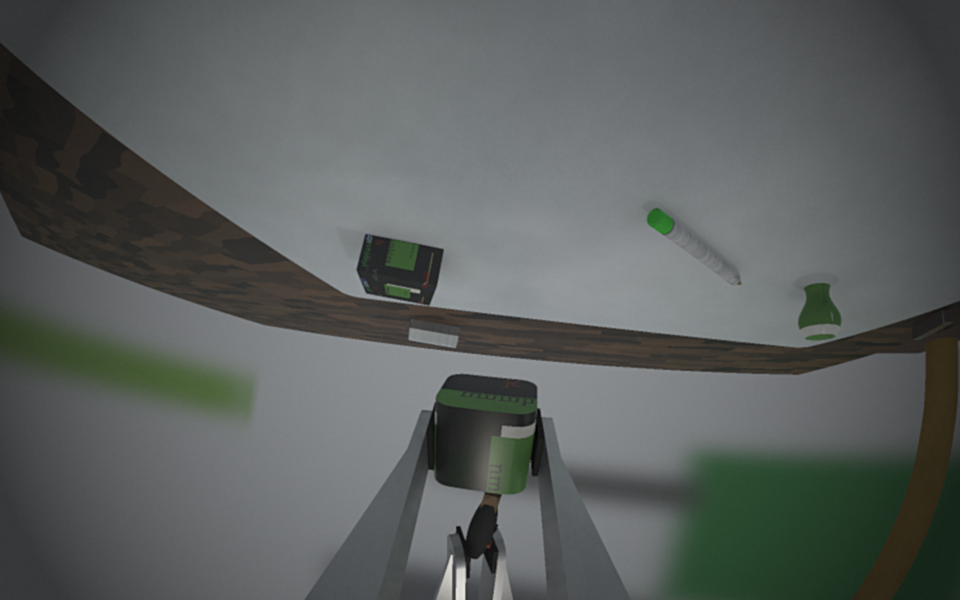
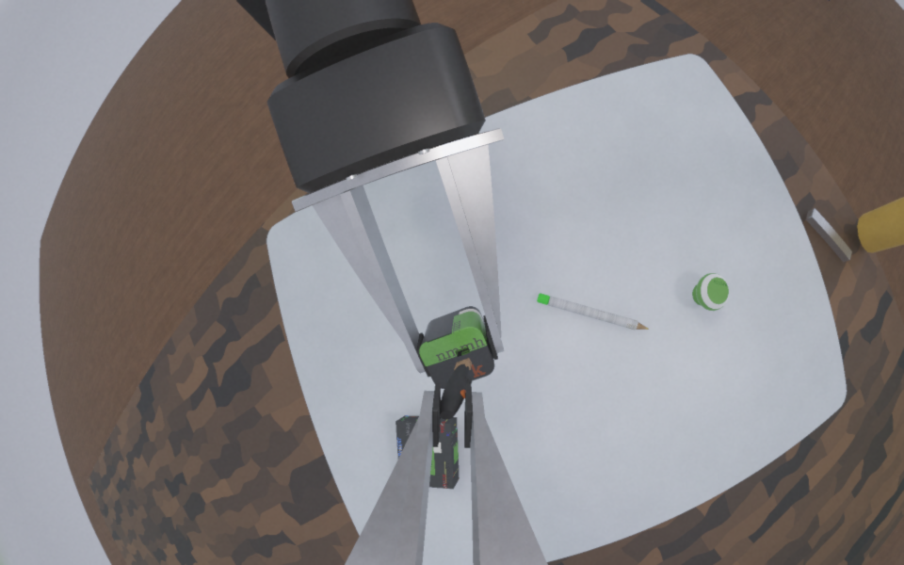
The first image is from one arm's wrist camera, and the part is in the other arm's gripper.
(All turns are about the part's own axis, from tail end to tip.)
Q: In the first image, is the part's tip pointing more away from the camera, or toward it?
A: toward
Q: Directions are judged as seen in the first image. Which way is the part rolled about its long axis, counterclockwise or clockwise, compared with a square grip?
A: clockwise
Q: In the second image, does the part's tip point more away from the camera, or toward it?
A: away
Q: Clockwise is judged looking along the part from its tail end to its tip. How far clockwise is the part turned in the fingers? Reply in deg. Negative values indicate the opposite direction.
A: -30
